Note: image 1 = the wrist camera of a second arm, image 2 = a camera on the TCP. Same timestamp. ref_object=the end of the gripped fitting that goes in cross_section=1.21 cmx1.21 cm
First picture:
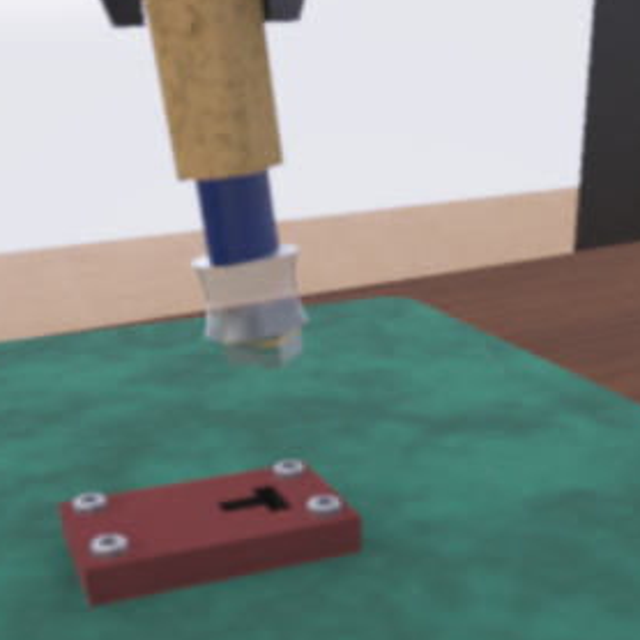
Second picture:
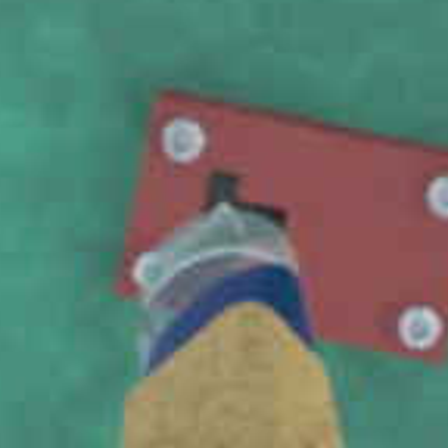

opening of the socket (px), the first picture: (251,502)
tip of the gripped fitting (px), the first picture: (262,361)
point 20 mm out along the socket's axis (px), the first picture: (244,405)
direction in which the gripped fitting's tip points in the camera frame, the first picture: [0.12, 0.89, 0.44]
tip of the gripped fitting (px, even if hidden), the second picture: (219,262)
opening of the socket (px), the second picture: (243,217)
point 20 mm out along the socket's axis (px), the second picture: (241,262)
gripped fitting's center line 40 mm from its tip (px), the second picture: (229,435)
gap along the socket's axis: 28.8 mm
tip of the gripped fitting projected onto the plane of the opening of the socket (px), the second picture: (225,197)
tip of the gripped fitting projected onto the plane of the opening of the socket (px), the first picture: (271,503)
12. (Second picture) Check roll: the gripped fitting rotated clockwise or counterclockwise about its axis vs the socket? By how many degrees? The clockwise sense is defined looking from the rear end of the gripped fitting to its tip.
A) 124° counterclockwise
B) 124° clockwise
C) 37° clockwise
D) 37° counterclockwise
C
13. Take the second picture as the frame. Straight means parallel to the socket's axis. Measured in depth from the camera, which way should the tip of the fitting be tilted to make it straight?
Away from the camera
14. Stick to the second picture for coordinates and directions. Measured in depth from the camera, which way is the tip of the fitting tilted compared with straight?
Toward the camera
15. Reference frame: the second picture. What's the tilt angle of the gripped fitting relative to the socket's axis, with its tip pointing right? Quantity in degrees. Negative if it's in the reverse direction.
-4
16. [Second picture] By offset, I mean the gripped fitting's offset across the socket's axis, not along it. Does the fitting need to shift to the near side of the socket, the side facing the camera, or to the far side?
far
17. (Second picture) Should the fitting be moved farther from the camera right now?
Yes
